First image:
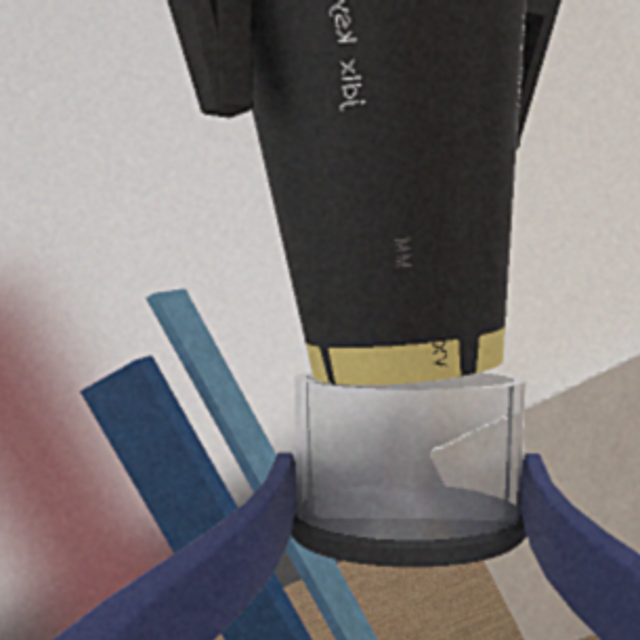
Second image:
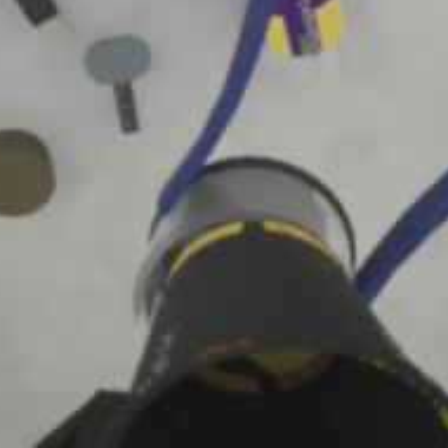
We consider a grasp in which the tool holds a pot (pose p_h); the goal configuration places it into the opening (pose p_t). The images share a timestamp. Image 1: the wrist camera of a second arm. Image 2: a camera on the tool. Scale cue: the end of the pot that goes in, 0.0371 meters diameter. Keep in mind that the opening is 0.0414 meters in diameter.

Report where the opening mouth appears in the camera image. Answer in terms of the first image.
[410, 377]
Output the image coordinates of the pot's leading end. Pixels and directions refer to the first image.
[408, 367]
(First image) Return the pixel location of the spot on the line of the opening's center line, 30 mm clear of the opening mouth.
[412, 221]
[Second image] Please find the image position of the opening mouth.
[243, 310]
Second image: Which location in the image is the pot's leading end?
[255, 302]
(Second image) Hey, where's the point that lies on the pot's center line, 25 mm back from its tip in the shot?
[265, 362]
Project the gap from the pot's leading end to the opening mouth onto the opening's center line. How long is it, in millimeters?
2.3 mm
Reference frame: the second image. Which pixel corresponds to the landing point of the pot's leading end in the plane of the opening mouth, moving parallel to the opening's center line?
[256, 297]
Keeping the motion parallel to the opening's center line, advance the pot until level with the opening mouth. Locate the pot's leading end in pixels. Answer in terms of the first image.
[407, 379]
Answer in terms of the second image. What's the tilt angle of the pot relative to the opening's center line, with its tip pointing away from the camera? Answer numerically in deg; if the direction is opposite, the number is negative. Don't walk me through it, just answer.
1
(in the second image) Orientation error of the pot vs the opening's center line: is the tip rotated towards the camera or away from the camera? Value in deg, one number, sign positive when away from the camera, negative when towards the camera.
1
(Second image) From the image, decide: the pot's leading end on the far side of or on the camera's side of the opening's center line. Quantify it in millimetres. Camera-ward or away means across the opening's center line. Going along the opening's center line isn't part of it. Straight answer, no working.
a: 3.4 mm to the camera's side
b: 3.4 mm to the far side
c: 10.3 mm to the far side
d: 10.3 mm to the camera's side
a
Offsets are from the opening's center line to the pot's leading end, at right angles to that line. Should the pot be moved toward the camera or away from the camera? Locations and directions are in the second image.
away from the camera
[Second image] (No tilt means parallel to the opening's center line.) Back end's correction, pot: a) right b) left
b
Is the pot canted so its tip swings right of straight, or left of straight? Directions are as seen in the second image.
Left
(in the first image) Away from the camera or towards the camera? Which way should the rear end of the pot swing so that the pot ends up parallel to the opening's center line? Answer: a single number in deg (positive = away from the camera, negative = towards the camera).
4
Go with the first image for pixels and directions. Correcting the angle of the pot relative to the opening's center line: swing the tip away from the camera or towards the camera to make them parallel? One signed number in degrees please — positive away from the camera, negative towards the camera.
-4
